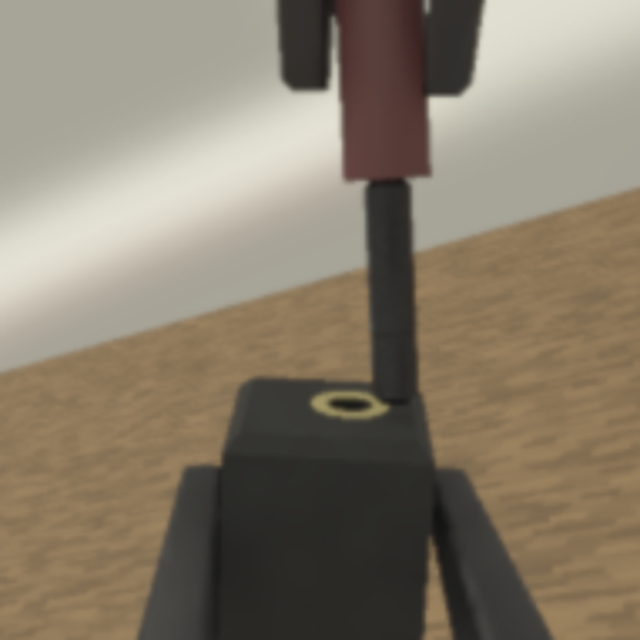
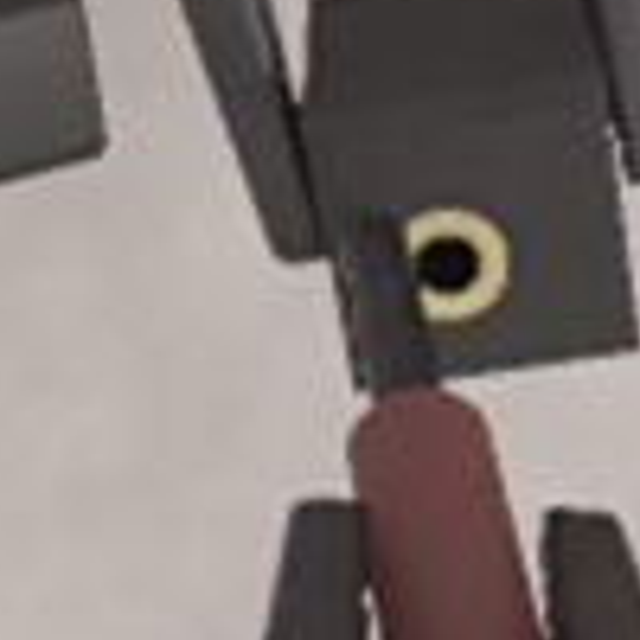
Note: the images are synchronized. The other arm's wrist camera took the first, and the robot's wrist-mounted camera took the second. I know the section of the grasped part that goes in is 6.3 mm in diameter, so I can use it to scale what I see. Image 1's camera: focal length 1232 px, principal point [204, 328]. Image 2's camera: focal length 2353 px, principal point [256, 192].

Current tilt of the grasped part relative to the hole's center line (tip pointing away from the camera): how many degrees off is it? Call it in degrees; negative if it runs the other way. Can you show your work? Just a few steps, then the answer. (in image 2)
Tip at [373, 237]
30 mm back along its center line: [418, 446]
If it were straight, that would be at [376, 397]
The difference has a component of 55.1 px farther from the camera
At about 11.15 px/mm, that's 55.1 / 11.15 = 4.9 mm
Its rear end leans asin(4.9 / 30) = 9° that way, so its tip points closer to the camera
Answer: -9
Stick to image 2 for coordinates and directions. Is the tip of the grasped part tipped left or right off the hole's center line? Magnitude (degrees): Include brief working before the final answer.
Tip at [373, 237]
30 mm back along its center line: [418, 446]
If it were straight, that would be at [376, 397]
The difference has a component of 39.7 px right
At about 12.71 px/mm, that's 39.7 / 12.71 = 3.1 mm
Its rear end leans asin(3.1 / 30) = 6° that way, so its tip points left
Answer: Left, 6 deg
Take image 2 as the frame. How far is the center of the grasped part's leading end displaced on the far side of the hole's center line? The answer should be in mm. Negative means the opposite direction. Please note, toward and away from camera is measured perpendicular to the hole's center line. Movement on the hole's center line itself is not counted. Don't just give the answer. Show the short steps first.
Image 2: tip at [373, 237], hole at [447, 264]
Image 1: tip at [396, 402], hole at [349, 404]
Let g be the gap along the axis, d the offset away from image 2's camera, and s the offset to the right in image 2
s ≈ -6.6 mm
In image 2 it looks -3.0 mm out along the axis: 0.43 g + 0.9 d + 0.03 s = -3.0
In image 1 it looks 0.5 mm out along the axis: 0.95 g + 0.32 d + 0.03 s = 0.5
Solving: g = 2.1 mm, d = -4.1 mm
Answer: -4.1
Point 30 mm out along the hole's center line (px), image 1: [359, 191]
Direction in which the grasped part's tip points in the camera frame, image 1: [0.05, 0.99, 0.09]
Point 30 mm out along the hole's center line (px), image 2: [461, 425]
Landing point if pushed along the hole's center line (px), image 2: [372, 227]
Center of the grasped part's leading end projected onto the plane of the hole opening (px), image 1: [395, 418]
